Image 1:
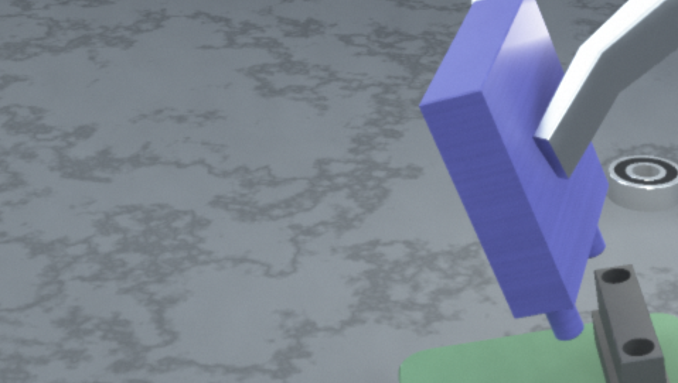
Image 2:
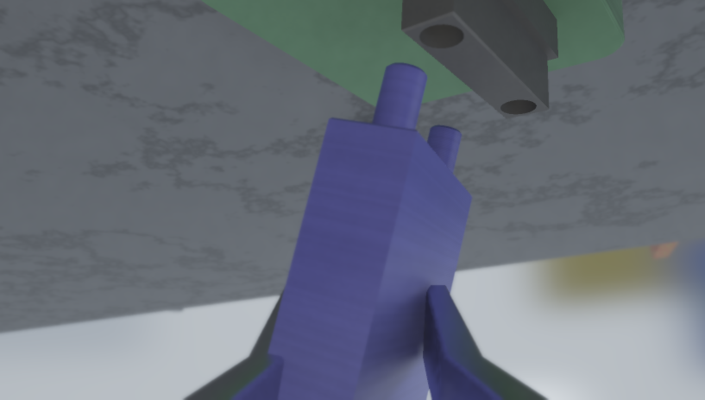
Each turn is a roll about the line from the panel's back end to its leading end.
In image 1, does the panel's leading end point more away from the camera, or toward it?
Away
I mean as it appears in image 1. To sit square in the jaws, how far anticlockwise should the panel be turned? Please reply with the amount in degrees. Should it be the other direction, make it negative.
-20
